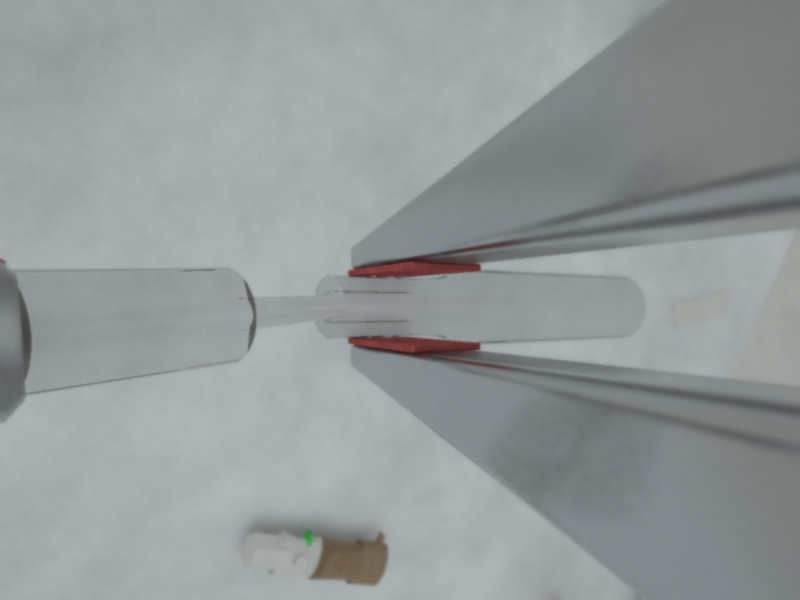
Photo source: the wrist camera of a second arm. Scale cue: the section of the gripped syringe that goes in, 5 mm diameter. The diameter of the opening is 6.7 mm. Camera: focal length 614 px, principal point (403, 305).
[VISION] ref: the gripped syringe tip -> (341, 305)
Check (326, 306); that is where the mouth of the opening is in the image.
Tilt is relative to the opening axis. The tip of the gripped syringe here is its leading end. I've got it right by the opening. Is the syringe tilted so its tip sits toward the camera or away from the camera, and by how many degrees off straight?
Tip away from the camera, 17.2°
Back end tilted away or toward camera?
toward
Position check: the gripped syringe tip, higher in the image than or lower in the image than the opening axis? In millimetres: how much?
0 mm
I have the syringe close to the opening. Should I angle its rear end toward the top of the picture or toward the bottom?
Top
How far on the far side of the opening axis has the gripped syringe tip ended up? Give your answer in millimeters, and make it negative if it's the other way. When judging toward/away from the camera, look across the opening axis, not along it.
-18
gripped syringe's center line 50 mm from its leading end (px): (38, 331)
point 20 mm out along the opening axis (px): (233, 306)
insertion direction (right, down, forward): [0.82, 0.00, 0.57]
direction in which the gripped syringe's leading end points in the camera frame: [0.61, -0.06, 0.79]
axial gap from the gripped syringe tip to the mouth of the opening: 7 mm
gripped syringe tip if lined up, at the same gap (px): (297, 306)
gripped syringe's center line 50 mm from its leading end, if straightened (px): (8, 305)
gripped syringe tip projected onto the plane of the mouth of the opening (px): (373, 306)
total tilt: 17.5°
